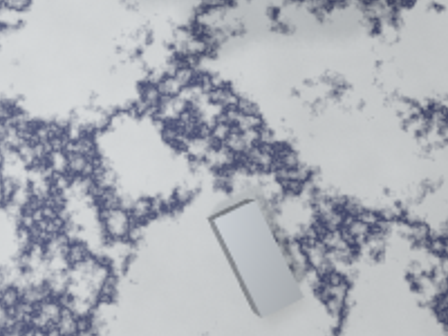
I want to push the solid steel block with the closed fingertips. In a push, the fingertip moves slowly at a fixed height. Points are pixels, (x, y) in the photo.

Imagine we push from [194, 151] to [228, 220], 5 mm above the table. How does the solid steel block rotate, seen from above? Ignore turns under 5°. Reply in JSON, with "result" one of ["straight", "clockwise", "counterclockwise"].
{"result": "straight"}
